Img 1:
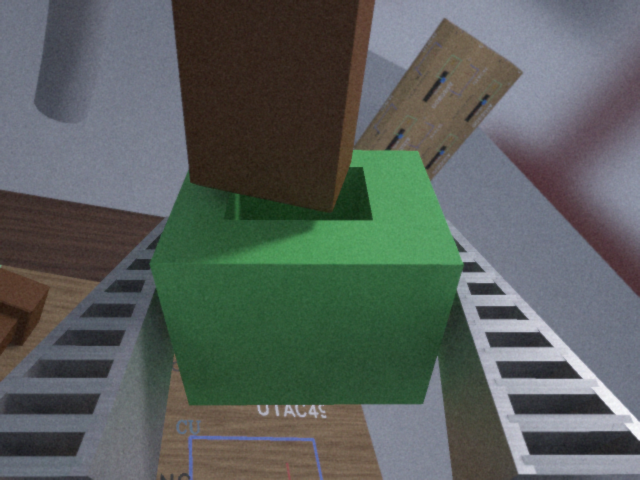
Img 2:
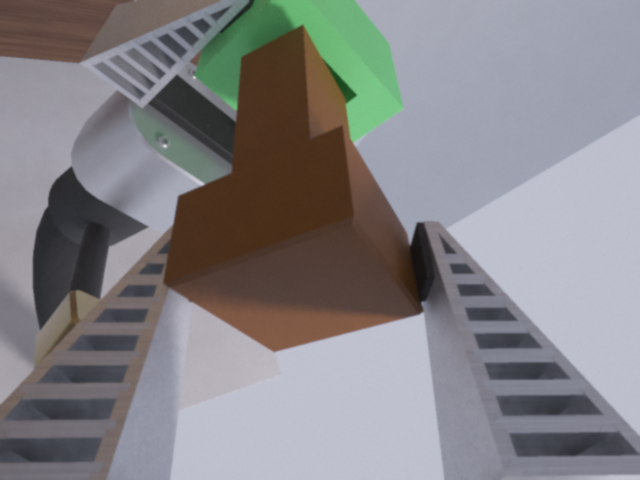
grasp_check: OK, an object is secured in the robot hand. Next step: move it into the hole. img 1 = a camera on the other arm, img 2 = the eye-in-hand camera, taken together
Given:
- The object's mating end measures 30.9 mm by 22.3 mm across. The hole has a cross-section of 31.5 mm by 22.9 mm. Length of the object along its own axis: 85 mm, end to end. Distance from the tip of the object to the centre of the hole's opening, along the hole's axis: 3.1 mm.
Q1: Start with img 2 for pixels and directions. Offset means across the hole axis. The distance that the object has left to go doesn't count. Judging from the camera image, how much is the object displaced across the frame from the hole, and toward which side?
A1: 2.8 mm toward the left

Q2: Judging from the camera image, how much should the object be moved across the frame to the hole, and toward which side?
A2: 2.8 mm toward the right

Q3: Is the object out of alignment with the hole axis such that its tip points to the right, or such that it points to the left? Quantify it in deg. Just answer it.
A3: Left, 2°

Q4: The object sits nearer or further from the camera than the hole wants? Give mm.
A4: Nearer, 4.8 mm.

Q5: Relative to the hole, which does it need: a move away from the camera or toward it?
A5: away

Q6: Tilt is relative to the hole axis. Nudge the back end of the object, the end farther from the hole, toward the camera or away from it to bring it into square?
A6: Toward the camera

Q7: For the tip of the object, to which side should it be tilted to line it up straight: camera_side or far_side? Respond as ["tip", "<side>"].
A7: ["tip", "far_side"]

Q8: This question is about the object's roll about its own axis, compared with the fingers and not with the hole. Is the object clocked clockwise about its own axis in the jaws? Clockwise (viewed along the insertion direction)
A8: No

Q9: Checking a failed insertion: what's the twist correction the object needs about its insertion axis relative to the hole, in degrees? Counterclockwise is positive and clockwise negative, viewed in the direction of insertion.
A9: 14°

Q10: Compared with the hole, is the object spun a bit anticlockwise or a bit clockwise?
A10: clockwise
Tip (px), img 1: (275, 176)
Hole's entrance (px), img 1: (299, 190)
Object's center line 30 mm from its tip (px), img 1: (280, 37)
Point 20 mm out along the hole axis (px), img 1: (299, 107)
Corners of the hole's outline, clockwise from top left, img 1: (236, 165), (362, 166), (373, 220), (223, 219)
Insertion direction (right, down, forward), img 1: [-0.02, 0.78, 0.62]
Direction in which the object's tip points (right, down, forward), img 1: [-0.09, 0.78, 0.62]
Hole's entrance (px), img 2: (303, 85)
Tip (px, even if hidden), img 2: (295, 77)
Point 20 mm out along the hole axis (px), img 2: (303, 120)
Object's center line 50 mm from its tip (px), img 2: (300, 188)
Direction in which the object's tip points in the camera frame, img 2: [-0.05, -0.81, 0.59]
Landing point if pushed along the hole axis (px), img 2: (295, 72)
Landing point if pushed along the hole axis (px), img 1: (276, 187)

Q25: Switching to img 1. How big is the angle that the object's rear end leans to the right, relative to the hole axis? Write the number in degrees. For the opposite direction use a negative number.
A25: 4

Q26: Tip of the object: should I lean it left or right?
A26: Right.
